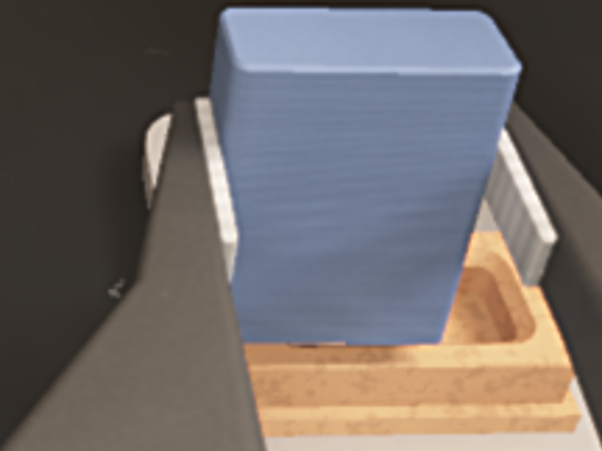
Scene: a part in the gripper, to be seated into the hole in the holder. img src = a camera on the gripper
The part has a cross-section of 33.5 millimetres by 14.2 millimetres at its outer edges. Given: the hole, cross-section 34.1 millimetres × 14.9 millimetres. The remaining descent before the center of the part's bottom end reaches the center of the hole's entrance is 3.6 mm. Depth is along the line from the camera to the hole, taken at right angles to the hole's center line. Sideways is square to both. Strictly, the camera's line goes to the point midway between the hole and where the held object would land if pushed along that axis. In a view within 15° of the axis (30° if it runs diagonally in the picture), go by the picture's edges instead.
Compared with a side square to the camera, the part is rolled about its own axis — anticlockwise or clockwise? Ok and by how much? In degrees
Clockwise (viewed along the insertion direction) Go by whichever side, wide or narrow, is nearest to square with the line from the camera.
anticlockwise, 18.9°
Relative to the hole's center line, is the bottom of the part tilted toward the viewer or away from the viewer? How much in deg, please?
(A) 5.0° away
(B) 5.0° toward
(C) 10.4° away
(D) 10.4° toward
B
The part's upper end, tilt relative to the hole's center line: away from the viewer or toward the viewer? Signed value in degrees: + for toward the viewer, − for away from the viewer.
-5.0
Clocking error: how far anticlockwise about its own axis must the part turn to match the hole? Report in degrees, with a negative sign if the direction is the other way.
0.9
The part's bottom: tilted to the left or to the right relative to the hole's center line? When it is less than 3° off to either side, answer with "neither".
neither
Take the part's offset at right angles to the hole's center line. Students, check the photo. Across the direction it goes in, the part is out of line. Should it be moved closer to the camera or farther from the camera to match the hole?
Farther
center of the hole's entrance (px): x=390, y=294
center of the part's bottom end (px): x=310, y=309
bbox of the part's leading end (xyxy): [187, 276, 441, 345]
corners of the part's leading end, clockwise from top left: x=187, y=276, x=415, y=279, x=441, y=345, x=199, y=342
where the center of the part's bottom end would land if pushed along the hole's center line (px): x=306, y=327
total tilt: 5.0°
